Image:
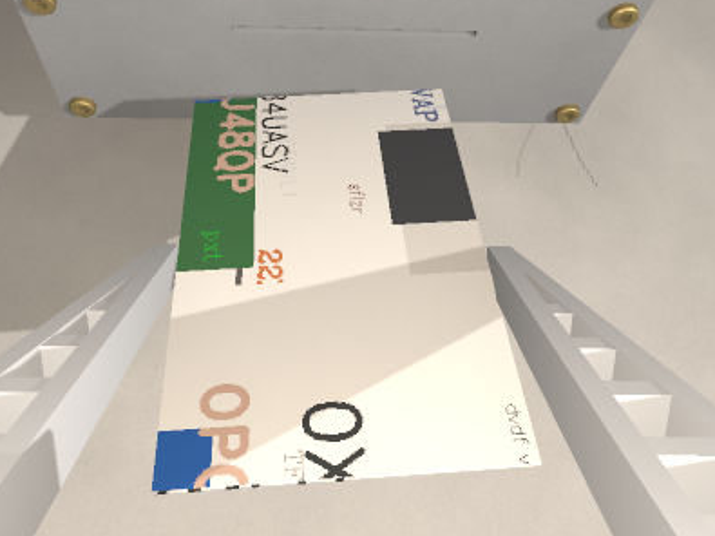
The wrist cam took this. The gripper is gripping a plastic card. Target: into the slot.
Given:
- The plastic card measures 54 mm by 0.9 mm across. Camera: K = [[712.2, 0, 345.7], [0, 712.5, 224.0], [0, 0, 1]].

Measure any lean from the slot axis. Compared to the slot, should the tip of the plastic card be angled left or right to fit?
Right.
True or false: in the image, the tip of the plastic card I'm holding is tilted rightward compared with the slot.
False
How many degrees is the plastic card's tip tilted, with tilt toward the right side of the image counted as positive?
-2°
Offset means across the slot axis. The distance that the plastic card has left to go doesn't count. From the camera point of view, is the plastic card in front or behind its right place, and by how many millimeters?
Behind, 3 mm
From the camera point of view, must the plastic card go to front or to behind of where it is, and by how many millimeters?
To front, 3 mm
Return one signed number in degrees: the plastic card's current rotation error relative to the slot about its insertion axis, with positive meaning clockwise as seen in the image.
-4
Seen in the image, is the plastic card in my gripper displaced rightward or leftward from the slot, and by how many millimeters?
Leftward, 9 mm
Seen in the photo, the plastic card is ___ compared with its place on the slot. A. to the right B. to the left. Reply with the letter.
B
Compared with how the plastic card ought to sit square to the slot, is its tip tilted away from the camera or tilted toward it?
Away from the camera
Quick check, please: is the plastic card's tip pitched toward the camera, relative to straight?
No
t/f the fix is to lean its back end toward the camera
false
